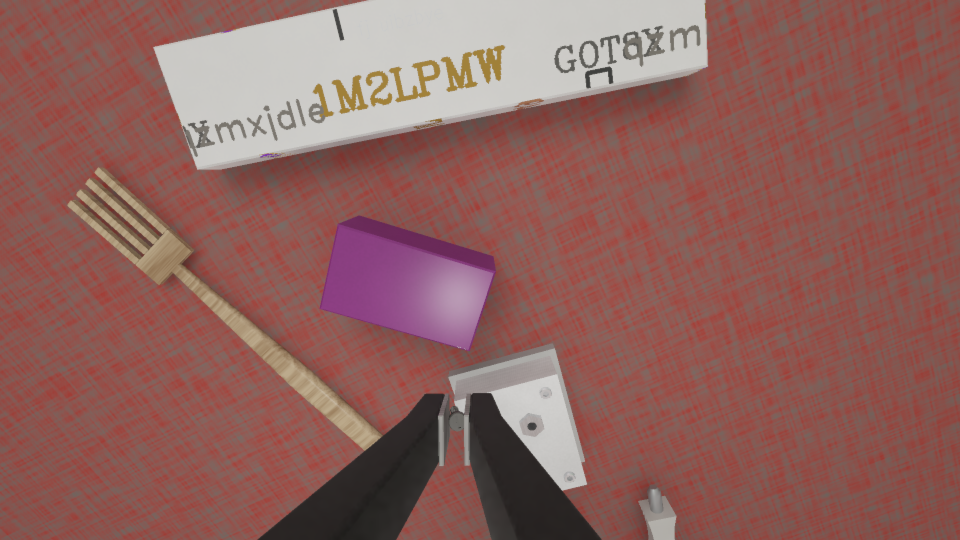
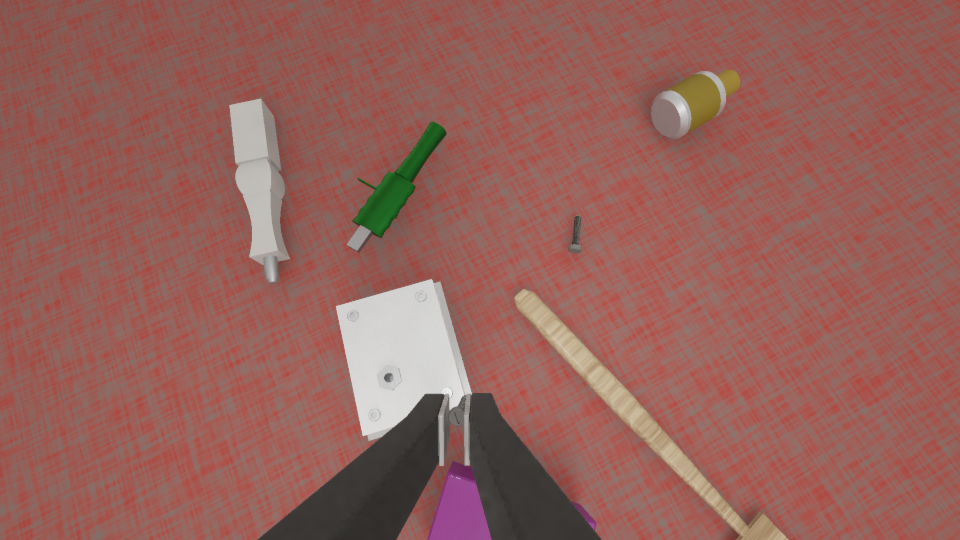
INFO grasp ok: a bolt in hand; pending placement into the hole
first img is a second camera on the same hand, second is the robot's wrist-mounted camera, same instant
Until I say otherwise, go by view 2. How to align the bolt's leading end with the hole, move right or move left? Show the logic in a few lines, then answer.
Tip at (465, 398), hole at (388, 377)
Gap along the axis ≈ 0.9 mm
Pushed straight in, it lands at (465, 398)
Its miss has a component of 77.6 px right
Scale that way ≈ 2.89 px/mm
Offset = 77.6 / 2.89 = 26.9 mm
So: left

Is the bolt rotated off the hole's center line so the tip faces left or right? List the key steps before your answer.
Tip at (465, 398)
10 mm back along its center line: (460, 410)
If it were straight, that would be at (464, 399)
The difference has a component of 4.0 px left
At about 3.15 px/mm, that's 4.0 / 3.15 = 1.3 mm
Its back end leans asin(1.3 / 10) = 7° that way, so its tip points right
So: right

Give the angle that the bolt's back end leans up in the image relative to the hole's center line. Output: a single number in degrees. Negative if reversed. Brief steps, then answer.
Tip at (465, 398)
10 mm back along its center line: (460, 410)
If it were straight, that would be at (464, 399)
The difference has a component of 11.1 px down in the image
At about 3.28 px/mm, that's 11.1 / 3.28 = 3.4 mm
Its back end leans asin(3.4 / 10) = 20° that way, so its tip points up in the image
So: -20

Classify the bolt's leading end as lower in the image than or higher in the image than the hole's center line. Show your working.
Tip at (465, 398), hole at (388, 377)
Gap along the axis ≈ 0.9 mm
Pushed straight in, it lands at (465, 398)
Its miss has a component of 21.3 px down in the image
Scale that way ≈ 2.98 px/mm
Offset = 21.3 / 2.98 = 7.1 mm
So: lower
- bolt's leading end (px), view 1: (454, 410)
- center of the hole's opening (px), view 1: (531, 426)
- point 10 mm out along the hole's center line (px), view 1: (535, 445)
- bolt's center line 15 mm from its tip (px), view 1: (457, 421)
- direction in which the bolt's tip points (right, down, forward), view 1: [-0.13, 0.07, 0.99]
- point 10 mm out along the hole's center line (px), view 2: (382, 376)
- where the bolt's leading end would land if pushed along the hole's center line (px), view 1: (454, 408)

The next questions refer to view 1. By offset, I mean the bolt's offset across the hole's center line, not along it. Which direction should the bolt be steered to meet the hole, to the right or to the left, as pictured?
It should be steered to the right.

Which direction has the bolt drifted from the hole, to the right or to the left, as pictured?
It has drifted to the left.
